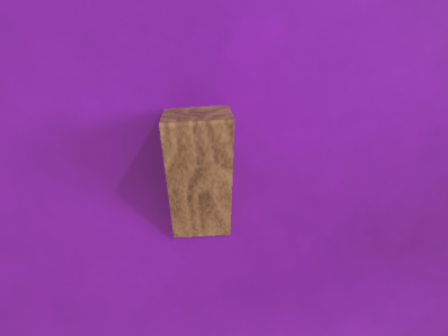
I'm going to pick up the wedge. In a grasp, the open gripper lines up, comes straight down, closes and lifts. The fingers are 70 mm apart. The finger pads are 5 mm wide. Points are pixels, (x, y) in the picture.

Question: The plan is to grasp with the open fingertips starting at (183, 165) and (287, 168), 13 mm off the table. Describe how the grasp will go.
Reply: A finger hits the wedge on the way in.
